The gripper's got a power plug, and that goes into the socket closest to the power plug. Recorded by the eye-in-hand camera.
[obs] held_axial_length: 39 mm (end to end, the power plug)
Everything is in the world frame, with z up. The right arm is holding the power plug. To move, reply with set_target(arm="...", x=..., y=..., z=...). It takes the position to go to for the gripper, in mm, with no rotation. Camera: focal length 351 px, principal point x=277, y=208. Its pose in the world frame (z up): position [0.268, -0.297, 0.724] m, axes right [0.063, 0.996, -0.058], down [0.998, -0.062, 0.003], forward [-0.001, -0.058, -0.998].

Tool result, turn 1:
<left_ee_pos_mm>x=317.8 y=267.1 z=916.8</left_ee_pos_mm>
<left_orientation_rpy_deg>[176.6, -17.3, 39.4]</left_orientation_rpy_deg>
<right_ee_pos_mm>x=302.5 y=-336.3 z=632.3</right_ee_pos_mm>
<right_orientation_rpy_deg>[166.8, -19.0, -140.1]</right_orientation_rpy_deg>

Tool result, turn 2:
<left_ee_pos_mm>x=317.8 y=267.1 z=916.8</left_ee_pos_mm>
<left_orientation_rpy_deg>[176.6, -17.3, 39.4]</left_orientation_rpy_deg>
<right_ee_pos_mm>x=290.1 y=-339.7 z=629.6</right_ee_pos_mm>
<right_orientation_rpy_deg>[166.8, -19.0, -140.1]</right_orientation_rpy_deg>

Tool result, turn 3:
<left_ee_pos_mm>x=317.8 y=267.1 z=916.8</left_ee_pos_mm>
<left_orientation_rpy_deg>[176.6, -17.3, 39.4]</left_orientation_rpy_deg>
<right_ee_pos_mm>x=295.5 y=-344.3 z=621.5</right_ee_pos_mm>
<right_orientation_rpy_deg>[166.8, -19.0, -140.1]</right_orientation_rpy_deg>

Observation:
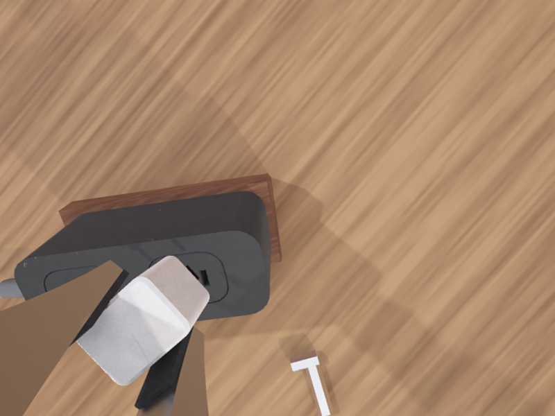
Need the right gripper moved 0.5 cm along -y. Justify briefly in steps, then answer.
Now at x=295.5 y=-344.3 z=621.5
Move by x=0.0 y=-5.0 z=0.0
x: 295.5 + 0.0 = 295.5
y: -344.3 - 5.0 = -349.3
z: 621.5 + 0.0 = 621.5
So: set_target(arm="right", x=295.5, y=-349.3, z=621.5)

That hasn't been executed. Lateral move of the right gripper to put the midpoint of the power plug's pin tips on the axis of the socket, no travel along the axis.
set_target(arm="right", x=300.3, y=-344.1, z=619.5)
